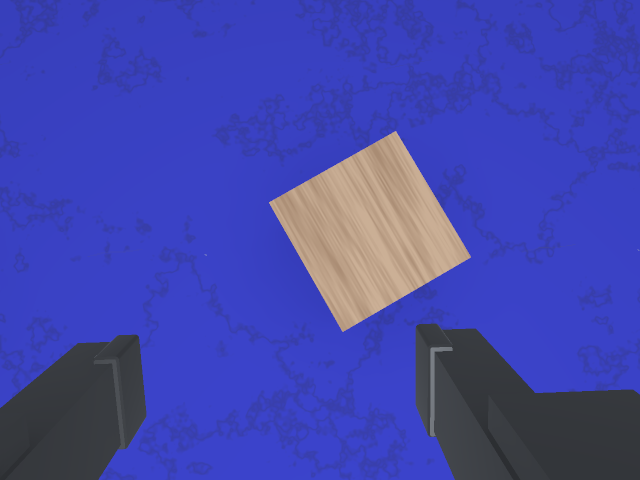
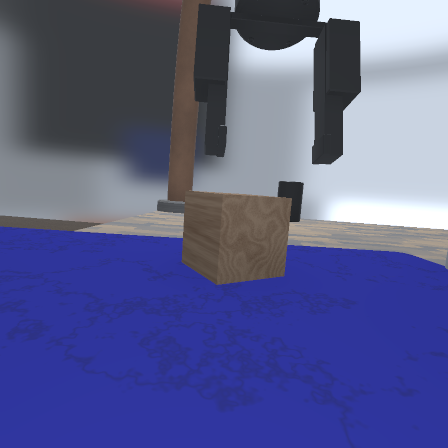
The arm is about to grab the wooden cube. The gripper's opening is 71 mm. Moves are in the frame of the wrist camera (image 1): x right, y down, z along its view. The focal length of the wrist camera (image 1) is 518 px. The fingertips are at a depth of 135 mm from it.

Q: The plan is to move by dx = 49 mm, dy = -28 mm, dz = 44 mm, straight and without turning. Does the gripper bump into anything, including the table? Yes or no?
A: Yes

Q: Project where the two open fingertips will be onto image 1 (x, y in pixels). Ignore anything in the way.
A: [328, 260] and [533, 253]

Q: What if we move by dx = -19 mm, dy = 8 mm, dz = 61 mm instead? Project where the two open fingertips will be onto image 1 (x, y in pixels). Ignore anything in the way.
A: [146, 354] and [334, 347]

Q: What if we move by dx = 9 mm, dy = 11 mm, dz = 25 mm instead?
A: [200, 390] and [430, 381]

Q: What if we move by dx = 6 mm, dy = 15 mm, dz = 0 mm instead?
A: [165, 434] and [437, 423]

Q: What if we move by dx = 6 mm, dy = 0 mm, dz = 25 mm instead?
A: [190, 354] and [419, 346]

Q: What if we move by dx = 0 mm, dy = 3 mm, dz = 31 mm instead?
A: [176, 361] and [397, 353]

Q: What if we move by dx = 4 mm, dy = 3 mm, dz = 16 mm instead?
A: [177, 371] and [420, 362]

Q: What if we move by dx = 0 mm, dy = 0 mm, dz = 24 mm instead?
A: [170, 355] and [401, 347]

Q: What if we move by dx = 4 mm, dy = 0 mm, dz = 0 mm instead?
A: [160, 377] and [431, 366]
